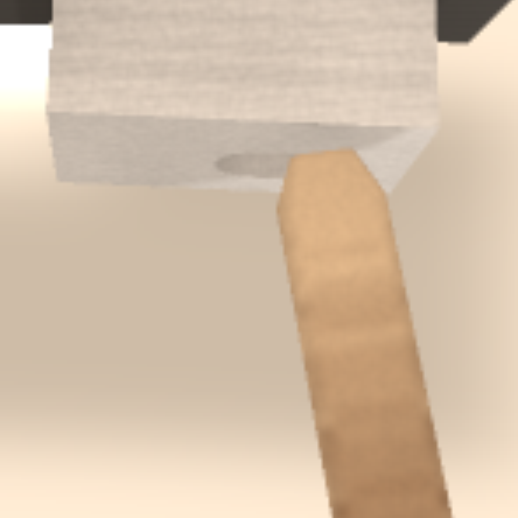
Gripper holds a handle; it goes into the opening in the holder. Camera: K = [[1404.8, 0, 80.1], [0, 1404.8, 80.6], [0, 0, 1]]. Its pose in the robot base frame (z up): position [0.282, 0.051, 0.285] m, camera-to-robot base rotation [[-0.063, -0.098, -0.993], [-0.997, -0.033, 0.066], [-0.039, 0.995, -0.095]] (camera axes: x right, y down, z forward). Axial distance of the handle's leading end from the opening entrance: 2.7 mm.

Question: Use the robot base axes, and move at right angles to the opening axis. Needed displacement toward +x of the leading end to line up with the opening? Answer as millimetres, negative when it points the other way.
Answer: -13
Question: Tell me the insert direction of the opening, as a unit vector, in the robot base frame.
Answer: [-0.23, 0.00, -0.97]
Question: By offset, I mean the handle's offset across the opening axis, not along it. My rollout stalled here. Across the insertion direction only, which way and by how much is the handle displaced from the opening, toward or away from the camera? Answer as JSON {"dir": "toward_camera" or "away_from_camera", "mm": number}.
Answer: {"dir": "toward_camera", "mm": 14}
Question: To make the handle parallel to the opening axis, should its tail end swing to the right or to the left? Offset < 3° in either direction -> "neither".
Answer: left
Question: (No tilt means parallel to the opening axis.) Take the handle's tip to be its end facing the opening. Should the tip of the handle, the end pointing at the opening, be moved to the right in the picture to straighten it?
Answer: Yes
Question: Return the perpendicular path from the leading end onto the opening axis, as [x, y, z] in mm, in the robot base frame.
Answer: [-13.5, 1.4, 3.1]
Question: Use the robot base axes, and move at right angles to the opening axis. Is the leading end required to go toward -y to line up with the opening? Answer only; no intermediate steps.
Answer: no
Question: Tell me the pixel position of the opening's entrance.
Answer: [290, 166]
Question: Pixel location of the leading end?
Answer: [321, 155]
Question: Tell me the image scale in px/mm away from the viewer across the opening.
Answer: 2.8
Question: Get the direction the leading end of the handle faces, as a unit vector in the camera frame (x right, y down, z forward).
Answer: [-0.13, -0.94, 0.31]
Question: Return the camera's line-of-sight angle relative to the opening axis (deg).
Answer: 75°
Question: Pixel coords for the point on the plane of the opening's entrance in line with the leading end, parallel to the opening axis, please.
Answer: [321, 124]
